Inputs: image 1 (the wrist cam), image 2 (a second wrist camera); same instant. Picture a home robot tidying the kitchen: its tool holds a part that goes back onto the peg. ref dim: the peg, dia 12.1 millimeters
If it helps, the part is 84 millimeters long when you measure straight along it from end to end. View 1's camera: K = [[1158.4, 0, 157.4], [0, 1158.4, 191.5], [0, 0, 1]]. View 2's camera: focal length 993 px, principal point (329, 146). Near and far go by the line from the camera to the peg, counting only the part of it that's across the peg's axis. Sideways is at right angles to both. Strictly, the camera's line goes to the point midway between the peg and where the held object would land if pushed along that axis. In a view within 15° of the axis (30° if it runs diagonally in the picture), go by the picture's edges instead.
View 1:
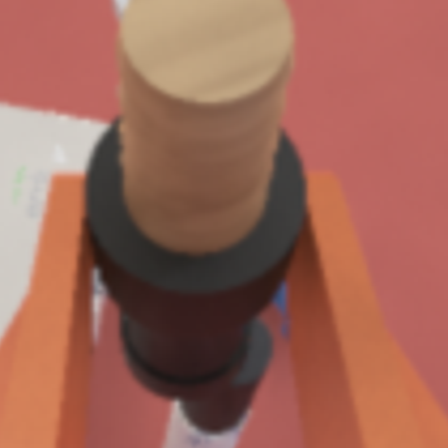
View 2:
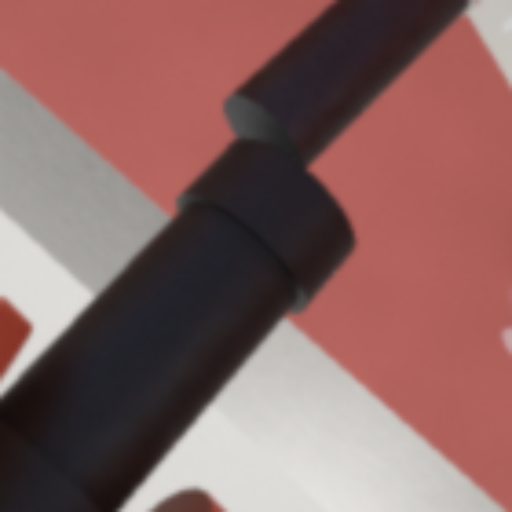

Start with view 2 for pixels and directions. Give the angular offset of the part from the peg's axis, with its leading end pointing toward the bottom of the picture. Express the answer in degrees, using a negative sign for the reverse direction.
-3
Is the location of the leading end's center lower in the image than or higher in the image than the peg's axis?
Lower
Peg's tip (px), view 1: (233, 345)
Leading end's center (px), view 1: (184, 339)
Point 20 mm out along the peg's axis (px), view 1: (248, 300)
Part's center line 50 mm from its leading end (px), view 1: (194, 200)
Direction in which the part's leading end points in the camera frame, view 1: [0.00, 0.41, 0.91]
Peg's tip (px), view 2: (262, 137)
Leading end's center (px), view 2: (291, 197)
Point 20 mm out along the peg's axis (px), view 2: (134, 258)
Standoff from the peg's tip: 2.0 mm
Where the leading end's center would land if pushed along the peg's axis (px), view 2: (303, 186)
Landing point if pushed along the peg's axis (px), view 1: (183, 343)
